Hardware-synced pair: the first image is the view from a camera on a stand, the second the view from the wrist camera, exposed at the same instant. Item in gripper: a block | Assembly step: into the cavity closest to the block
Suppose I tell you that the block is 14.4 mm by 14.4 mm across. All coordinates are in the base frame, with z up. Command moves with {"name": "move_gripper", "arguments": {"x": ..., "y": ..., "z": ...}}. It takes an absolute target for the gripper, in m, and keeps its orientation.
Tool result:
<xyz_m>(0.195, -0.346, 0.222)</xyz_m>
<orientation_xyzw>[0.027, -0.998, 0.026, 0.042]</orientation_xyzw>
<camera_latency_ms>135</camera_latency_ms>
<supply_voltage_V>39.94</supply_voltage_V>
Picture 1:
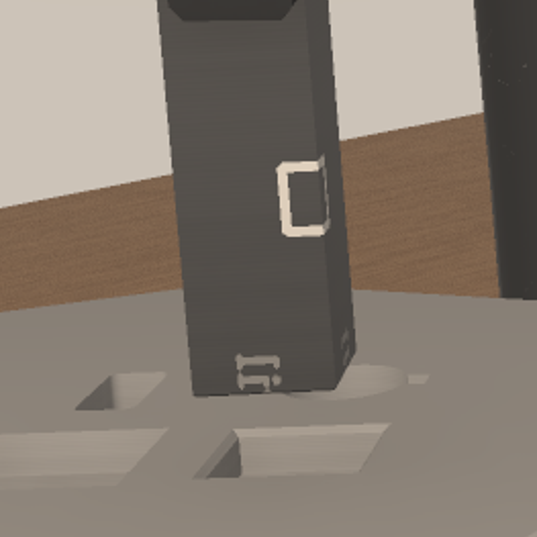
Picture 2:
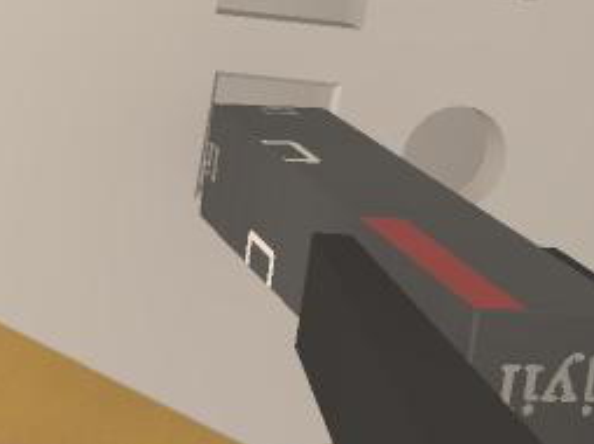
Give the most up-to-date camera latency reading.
135 ms

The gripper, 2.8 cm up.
{"name": "move_gripper", "arguments": {"x": 0.195, "y": -0.346, "z": 0.250}}
